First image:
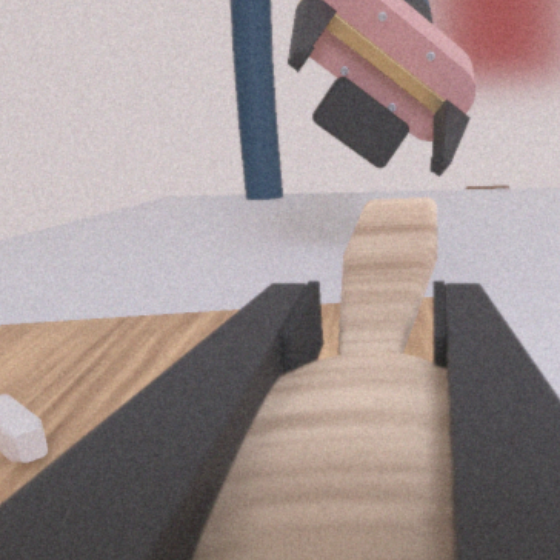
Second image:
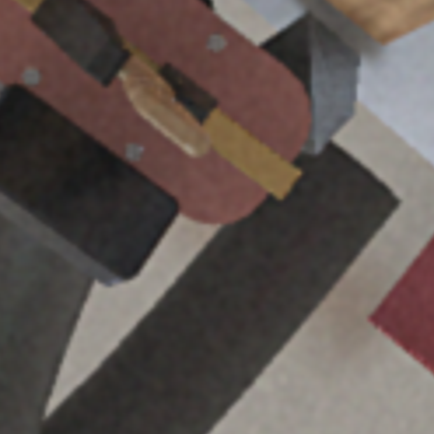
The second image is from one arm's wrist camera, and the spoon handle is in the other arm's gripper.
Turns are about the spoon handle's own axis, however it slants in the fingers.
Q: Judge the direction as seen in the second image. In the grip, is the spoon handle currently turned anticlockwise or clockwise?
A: Clockwise
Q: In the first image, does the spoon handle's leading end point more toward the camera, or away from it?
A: Away
